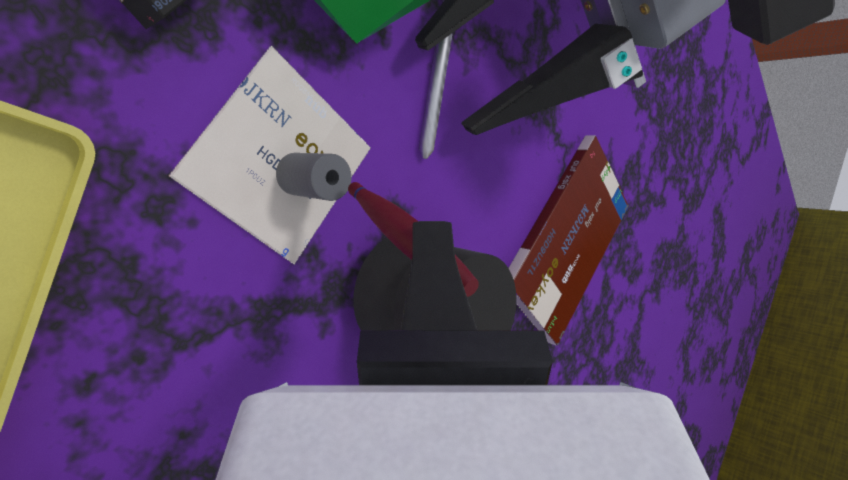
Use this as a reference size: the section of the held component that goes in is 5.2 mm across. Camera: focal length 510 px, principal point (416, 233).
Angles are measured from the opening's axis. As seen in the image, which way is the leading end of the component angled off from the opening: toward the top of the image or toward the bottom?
top
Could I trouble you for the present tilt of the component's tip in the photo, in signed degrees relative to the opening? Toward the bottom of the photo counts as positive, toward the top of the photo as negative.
-21°
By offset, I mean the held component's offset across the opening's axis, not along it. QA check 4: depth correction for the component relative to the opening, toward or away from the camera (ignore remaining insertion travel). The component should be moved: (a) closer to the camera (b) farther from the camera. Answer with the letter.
a
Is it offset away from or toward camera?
Away
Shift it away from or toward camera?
Toward
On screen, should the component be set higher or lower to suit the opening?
higher
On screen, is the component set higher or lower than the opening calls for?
lower
